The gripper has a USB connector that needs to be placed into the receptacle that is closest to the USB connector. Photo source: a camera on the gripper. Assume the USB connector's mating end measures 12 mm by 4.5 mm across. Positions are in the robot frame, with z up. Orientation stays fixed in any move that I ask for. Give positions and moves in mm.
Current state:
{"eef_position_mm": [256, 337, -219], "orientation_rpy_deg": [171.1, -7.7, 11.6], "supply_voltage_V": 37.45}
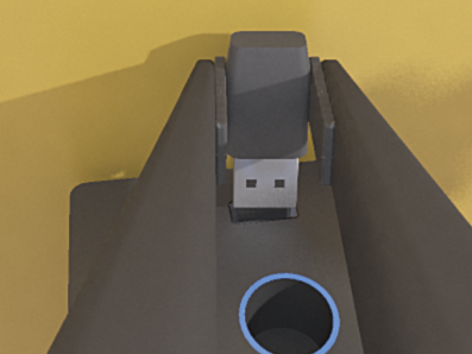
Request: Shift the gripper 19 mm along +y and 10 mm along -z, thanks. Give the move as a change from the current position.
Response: [0, 19, -10]
